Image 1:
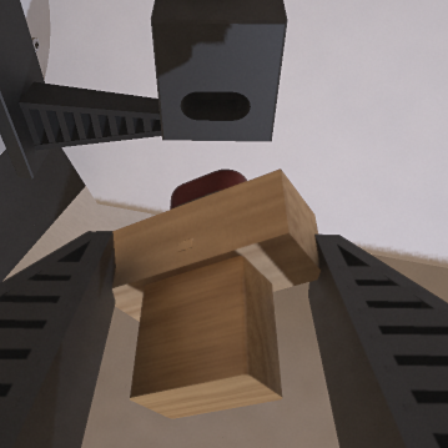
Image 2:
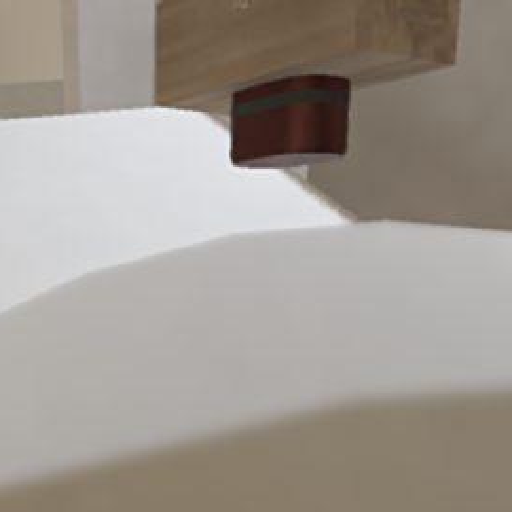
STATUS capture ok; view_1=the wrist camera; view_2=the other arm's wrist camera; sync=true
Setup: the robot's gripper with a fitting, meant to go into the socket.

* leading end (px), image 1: [209, 189]
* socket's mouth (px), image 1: [215, 106]
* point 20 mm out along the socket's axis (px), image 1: [214, 164]
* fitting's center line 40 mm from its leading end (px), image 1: [205, 398]
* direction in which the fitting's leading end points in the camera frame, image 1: [0.01, -0.68, 0.73]
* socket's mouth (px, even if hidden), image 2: [277, 372]
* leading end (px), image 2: [286, 161]
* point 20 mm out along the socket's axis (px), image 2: [283, 220]
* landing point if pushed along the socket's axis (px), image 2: [278, 373]
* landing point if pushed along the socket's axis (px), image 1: [211, 106]
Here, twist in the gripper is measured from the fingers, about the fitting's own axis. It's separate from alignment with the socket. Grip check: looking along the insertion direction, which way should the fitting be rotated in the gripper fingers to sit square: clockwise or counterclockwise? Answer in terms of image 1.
Clockwise
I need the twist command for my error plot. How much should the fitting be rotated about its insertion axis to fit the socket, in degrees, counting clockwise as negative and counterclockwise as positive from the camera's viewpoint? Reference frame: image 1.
-31°
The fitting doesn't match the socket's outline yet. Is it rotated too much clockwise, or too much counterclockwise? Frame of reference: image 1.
It's rotated too much counterclockwise.
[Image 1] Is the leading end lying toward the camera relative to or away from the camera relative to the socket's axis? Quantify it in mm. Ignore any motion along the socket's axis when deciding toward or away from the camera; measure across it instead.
0 mm
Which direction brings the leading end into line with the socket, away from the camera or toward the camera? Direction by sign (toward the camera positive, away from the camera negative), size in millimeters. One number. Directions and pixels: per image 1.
0
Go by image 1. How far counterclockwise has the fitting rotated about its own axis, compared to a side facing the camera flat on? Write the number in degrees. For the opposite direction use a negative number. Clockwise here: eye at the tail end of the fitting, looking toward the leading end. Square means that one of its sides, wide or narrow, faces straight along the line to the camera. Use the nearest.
32
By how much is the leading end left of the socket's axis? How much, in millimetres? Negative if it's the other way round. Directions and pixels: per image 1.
1
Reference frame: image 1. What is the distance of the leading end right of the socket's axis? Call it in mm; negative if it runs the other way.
-1
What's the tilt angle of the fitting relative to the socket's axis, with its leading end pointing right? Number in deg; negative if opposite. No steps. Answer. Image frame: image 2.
0
